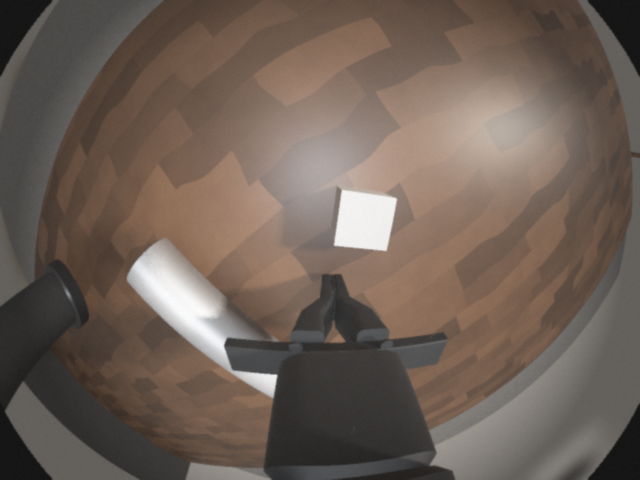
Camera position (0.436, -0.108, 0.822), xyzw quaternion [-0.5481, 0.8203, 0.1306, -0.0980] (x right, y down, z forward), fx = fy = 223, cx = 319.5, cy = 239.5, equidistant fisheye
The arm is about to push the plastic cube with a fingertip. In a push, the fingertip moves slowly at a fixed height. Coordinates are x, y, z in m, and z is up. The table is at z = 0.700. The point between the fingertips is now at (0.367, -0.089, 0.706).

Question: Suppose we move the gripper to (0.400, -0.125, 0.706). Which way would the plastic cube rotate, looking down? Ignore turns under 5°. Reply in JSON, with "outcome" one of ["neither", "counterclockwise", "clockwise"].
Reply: {"outcome": "counterclockwise"}

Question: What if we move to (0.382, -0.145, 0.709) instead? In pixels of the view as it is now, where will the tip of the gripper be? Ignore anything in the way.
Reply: (412, 235)

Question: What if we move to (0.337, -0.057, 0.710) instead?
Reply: (303, 340)
